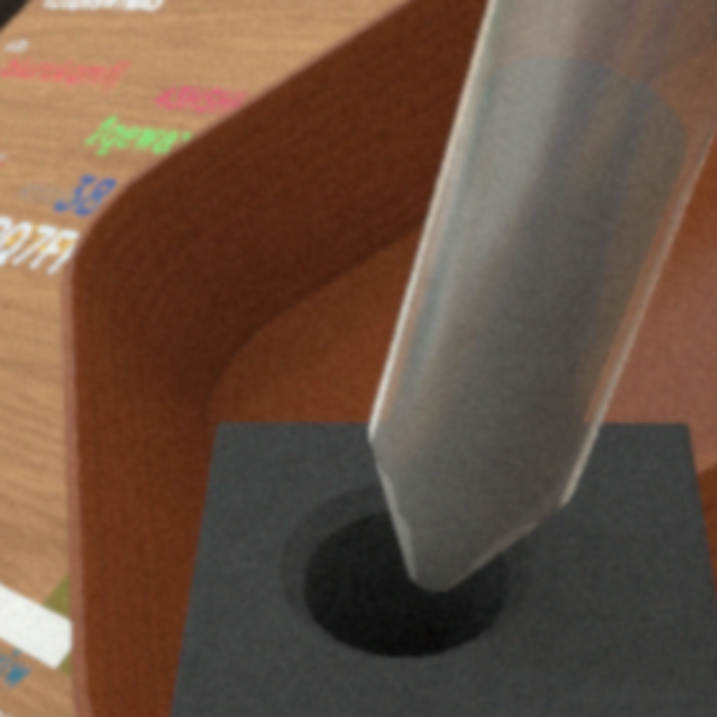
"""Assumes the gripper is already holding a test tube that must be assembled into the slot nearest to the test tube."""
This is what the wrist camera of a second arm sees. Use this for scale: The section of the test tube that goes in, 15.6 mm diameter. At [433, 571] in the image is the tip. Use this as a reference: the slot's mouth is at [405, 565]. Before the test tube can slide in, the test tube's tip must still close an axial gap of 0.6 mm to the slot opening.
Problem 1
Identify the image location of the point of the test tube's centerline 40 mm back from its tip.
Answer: [569, 168]
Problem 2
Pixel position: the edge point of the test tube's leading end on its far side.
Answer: [433, 552]
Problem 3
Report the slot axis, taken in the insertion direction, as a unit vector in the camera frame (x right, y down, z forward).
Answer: [0.00, 0.82, 0.58]
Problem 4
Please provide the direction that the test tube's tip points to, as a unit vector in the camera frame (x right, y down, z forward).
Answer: [-0.22, 0.75, 0.62]
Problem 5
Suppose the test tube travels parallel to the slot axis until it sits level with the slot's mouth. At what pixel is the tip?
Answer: [433, 577]
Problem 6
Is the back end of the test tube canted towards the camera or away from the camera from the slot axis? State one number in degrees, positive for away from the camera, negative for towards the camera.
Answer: -5
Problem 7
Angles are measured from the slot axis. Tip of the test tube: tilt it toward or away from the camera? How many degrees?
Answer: Toward, 5°
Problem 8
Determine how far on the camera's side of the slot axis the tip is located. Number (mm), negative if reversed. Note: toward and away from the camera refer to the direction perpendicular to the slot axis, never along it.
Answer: 1
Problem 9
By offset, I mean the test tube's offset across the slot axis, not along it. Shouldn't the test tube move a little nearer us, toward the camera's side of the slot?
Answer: No
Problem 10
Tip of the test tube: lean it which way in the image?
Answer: Right
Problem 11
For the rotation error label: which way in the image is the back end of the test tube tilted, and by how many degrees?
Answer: Right, 13°
